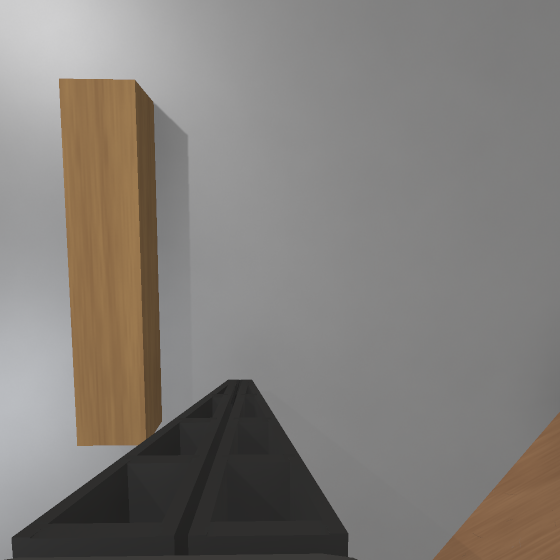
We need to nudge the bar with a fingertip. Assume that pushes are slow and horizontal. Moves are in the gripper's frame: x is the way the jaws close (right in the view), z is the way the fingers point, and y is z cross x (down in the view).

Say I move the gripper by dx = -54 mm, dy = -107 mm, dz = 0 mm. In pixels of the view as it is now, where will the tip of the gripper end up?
[123, 166]

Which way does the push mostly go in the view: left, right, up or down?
up

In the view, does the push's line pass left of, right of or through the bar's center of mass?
Right of it

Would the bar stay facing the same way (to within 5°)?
No

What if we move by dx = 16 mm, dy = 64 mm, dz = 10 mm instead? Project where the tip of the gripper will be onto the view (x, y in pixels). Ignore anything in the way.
[272, 491]

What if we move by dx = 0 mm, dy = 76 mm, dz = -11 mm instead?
[239, 544]
